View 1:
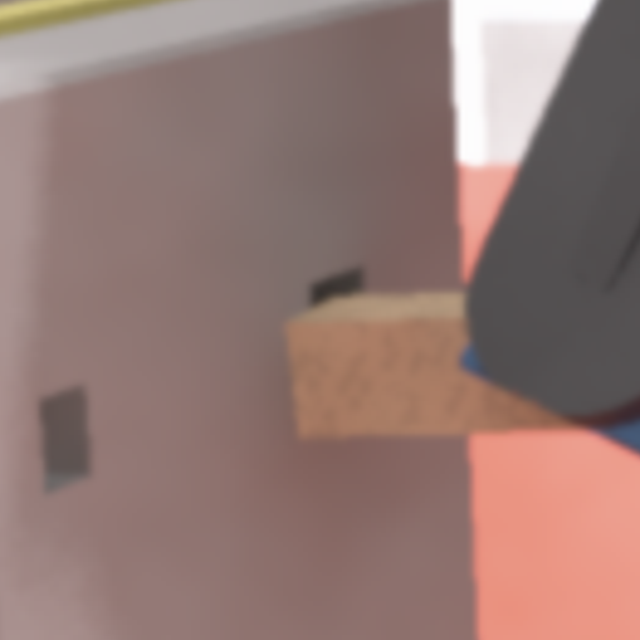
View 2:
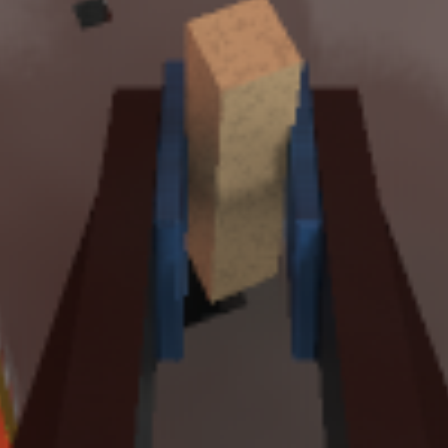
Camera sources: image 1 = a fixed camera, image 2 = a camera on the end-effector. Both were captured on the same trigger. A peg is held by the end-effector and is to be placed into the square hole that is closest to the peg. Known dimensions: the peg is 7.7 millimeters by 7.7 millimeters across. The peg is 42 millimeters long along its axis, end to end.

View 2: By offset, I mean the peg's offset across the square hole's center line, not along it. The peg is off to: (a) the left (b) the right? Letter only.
b
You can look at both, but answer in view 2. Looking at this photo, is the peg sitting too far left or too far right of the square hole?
It's sitting too far right.
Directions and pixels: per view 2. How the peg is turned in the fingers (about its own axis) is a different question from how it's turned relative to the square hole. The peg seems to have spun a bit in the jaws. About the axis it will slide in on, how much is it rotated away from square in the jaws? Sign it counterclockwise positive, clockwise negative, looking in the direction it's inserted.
25°
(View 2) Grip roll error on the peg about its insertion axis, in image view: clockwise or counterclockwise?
counterclockwise
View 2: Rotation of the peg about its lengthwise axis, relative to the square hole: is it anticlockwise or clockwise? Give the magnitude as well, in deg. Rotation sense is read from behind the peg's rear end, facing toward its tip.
anticlockwise, 4°
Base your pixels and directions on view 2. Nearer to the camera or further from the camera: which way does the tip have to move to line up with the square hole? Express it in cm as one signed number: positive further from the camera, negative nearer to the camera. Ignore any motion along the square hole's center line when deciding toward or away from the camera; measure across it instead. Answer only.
-0.28
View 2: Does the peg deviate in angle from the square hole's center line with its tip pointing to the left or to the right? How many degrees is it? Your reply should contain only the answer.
left, 1°
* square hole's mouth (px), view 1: x=339, y=335
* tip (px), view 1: x=318, y=366
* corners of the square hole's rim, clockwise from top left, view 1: x=309, y=283, x=362, y=265, x=368, y=385, x=315, y=406
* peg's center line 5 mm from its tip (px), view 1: x=387, y=364
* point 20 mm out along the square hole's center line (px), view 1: x=627, y=338
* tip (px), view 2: x=229, y=257
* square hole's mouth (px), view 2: x=198, y=283
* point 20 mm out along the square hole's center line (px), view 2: x=197, y=186
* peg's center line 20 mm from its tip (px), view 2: x=235, y=165
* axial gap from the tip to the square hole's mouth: 0.03 cm
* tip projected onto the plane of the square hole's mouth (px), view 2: x=228, y=258
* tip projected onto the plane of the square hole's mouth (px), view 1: x=313, y=366
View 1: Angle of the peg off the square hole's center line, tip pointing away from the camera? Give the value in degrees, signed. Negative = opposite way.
1
